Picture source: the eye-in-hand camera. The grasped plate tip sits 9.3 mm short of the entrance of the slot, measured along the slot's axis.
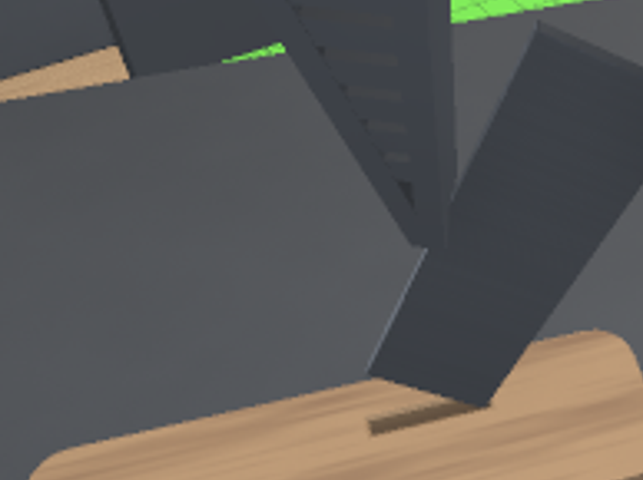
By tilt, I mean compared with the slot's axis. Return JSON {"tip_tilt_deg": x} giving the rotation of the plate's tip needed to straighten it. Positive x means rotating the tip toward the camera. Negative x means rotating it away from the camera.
{"tip_tilt_deg": -3}
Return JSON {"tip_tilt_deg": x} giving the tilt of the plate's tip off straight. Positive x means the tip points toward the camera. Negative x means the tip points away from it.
{"tip_tilt_deg": 3}
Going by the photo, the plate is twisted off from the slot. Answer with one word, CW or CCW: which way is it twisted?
CW
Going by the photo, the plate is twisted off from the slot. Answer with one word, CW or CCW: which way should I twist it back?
CCW
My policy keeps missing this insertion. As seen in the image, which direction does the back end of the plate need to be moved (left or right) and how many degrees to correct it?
Left, 22 degrees
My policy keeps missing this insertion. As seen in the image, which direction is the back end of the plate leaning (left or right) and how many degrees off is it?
Right, 22 degrees
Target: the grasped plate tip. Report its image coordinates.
[426, 387]
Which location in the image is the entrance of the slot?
[429, 412]
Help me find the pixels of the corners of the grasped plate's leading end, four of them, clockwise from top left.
[367, 364], [485, 398], [483, 409], [365, 375]
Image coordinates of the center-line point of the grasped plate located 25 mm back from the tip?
[479, 299]
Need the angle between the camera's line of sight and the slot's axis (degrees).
27
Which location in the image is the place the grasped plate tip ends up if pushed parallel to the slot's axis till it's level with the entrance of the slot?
[429, 412]
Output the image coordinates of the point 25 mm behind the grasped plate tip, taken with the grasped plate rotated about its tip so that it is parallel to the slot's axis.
[416, 306]
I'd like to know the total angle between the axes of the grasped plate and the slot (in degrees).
22
